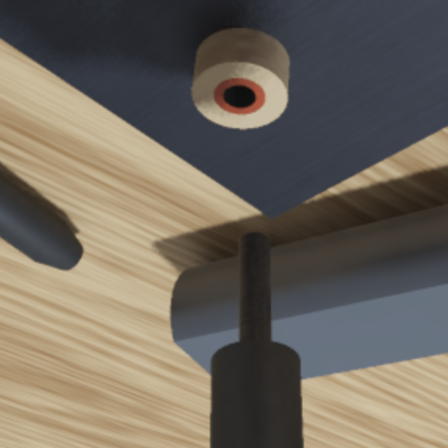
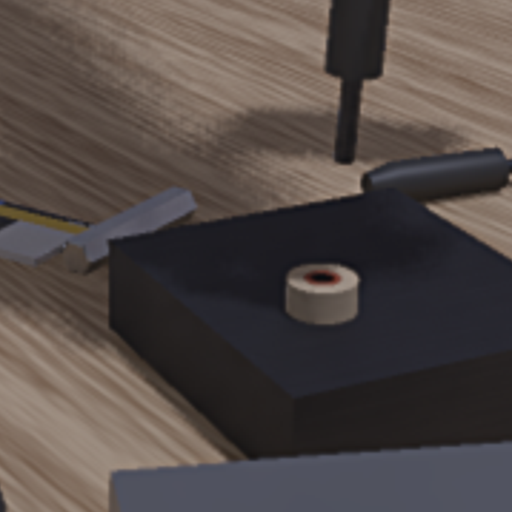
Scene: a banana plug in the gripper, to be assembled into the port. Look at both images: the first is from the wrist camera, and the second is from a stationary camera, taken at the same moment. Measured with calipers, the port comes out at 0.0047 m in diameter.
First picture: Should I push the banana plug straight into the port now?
No. Tilt the banana plug's rear end 4 deg to the left, pivoting on its tip. Shift the banana plug 3.5 mm to the left. Then guide it straight in.
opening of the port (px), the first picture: [239, 96]
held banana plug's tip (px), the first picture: [254, 237]
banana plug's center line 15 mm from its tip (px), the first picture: [255, 339]
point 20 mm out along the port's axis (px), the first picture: [229, 211]
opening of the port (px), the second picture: [322, 278]
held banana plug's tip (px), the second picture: [343, 162]
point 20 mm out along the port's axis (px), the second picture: [325, 180]
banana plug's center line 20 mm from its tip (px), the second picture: [354, 61]
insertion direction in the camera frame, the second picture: [0.02, 0.95, 0.32]
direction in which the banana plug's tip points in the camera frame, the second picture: [-0.05, 0.93, 0.35]
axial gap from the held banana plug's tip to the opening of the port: 23.9 mm
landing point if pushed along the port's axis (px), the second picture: [340, 281]
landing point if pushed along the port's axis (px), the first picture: [264, 98]
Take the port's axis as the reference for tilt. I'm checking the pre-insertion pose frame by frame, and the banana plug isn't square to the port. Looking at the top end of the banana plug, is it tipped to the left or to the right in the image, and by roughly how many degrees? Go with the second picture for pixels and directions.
To the right, about 4°
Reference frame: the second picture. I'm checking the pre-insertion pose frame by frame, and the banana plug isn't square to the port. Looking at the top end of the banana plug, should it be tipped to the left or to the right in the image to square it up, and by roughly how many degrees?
To the left, about 4°
